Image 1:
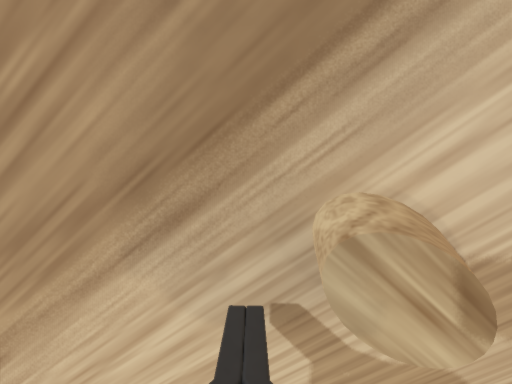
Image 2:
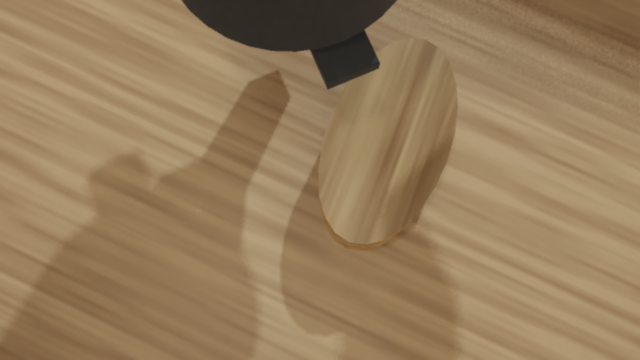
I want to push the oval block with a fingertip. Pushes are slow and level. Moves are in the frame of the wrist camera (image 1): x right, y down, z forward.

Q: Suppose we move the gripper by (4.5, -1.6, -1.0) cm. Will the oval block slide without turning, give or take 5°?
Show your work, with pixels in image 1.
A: The push goes from (246, 317) to (368, 284).
In image 1, it goes mostly right.
The center of mass is at (400, 283). Projected to the push's height, it's at (407, 298).
The push's line passes above the center of mass.
Pushing right, above the center of mass, turns it clockwise.
Answer: No.
